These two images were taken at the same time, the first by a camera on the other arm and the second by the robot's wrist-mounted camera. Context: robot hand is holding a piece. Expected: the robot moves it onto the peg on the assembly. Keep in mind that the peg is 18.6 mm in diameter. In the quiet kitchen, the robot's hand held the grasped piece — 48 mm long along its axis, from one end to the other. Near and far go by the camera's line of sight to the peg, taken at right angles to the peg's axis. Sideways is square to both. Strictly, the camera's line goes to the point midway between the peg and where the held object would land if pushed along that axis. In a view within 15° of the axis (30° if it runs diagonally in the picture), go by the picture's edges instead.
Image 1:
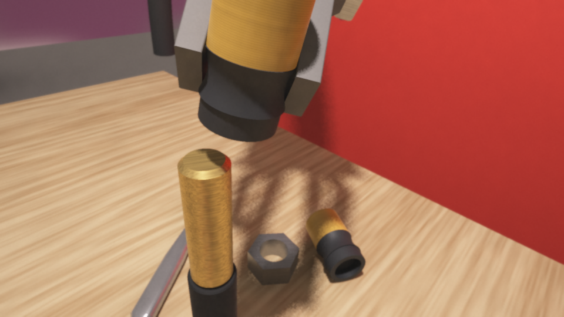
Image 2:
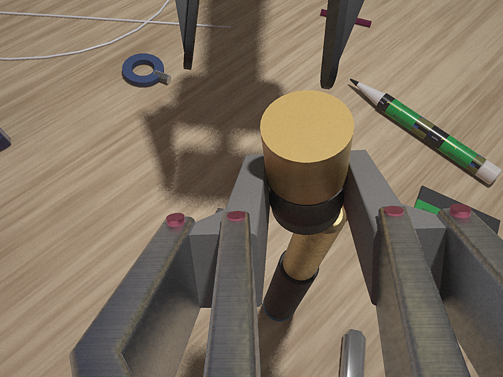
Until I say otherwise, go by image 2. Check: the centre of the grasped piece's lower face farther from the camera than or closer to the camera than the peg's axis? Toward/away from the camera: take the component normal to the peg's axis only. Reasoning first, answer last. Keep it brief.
Image 2: bottom at [305, 204], peg at [325, 211]
Image 1: bottom at [238, 120], peg at [204, 159]
Let g be the gap along the axis, d the offset away from image 2's camera, and s the offset to the right in image 2
s ≈ -8.4 mm
In image 2 it looks -0.7 mm out along the axis: 0.52 g + 0.85 d + 0.04 s = -0.7
In image 1 it looks 12.3 mm out along the axis: 0.84 g - 0.44 d + 0.32 s = 12.3
Solving: g = 13.3 mm, d = -8.6 mm
Final answer: closer
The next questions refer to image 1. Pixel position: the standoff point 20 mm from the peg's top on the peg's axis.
[200, 106]
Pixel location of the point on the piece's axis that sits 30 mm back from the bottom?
[257, 31]
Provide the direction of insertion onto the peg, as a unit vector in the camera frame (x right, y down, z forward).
[-0.07, 0.84, 0.54]
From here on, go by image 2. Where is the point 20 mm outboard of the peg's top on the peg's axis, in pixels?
[338, 187]
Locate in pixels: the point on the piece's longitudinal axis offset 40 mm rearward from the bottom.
[306, 140]
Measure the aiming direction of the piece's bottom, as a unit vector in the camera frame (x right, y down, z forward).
[0.10, 0.53, 0.84]
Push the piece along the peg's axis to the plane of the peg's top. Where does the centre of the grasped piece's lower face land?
[299, 219]
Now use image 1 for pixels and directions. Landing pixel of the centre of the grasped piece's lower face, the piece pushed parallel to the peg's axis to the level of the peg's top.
[238, 154]
